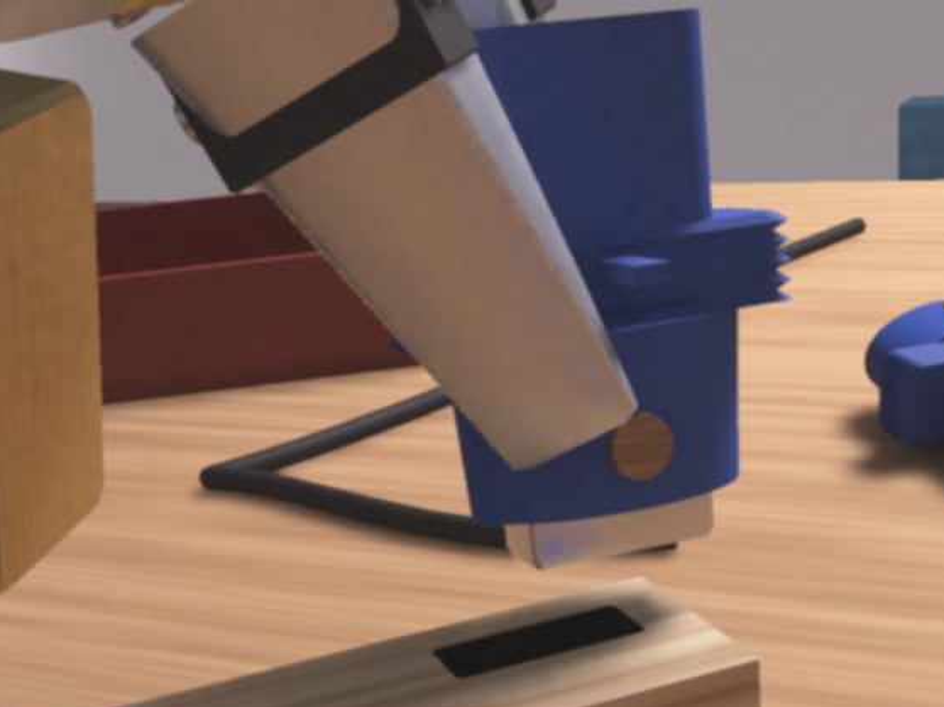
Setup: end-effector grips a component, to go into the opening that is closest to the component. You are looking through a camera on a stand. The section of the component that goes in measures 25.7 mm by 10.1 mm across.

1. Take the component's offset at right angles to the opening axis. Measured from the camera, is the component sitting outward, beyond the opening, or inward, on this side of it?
Outward
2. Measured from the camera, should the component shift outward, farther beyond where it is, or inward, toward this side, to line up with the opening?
Inward
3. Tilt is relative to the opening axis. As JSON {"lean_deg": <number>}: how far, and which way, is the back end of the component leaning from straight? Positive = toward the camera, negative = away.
{"lean_deg": -6}
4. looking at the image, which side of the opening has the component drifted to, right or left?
right
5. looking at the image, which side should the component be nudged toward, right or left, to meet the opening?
left
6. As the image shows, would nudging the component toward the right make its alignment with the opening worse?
Yes
